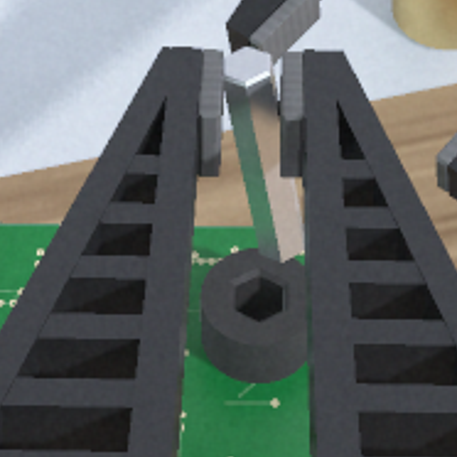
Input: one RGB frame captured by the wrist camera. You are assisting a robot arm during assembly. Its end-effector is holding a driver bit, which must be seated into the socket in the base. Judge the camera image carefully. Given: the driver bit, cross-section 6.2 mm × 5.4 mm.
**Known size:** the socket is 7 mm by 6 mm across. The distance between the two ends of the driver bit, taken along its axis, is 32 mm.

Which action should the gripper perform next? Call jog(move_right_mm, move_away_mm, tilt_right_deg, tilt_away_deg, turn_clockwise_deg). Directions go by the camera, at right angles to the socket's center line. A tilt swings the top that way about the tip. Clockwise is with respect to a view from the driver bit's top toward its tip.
jog(-2.7, -1.6, 9, -1, 0)
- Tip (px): [282, 244]
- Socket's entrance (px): [259, 295]
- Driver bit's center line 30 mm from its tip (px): [247, 74]
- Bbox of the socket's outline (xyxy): [234, 273, 283, 317]
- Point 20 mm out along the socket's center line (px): [261, 194]
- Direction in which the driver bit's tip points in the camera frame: [0.13, 0.73, 0.67]
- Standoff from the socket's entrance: 8.5 mm
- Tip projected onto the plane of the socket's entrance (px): [280, 285]
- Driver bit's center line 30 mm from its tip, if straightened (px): [289, 78]
